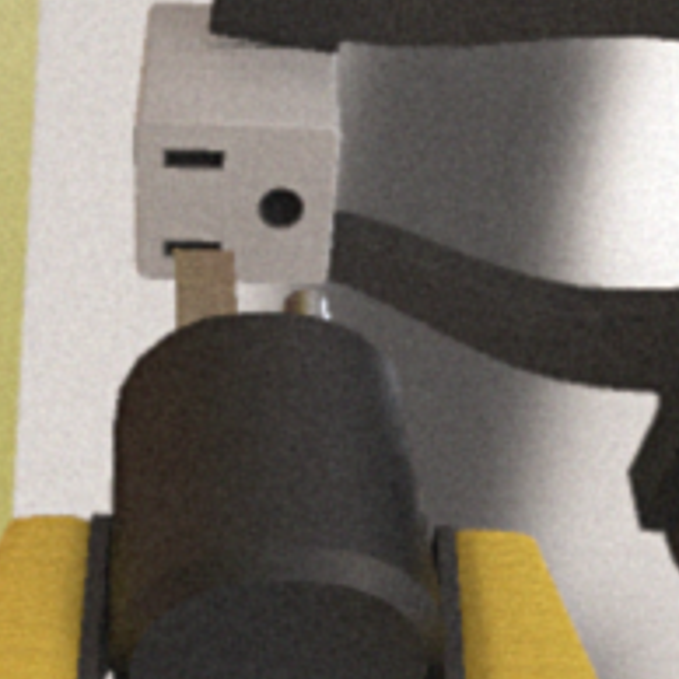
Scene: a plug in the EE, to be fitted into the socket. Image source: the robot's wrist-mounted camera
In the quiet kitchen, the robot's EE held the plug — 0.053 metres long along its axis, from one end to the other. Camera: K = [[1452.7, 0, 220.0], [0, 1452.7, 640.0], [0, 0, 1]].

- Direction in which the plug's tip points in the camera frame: [-0.03, -0.74, 0.67]
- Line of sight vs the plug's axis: 35 degrees
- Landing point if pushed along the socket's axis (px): [251, 163]
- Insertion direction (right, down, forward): [0.02, -0.74, 0.67]
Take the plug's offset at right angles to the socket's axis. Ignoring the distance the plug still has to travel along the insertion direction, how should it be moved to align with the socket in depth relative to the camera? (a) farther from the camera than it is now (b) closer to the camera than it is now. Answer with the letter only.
a
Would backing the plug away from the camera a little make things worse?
No
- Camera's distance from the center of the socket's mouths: 19.0 cm
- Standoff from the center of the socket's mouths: 0.0294 m
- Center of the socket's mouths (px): [234, 207]
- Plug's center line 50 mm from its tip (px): [275, 646]
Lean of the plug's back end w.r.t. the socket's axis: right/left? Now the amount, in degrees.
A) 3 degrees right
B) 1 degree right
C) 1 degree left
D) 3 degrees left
A
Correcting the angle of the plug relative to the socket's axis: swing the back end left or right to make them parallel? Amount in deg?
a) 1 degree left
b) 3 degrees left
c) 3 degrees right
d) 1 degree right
b
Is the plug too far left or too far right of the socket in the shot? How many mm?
Right, 2.0 mm
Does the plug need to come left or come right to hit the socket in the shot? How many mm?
Left, 2.0 mm
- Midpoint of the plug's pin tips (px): [249, 304]
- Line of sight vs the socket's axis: 31 degrees
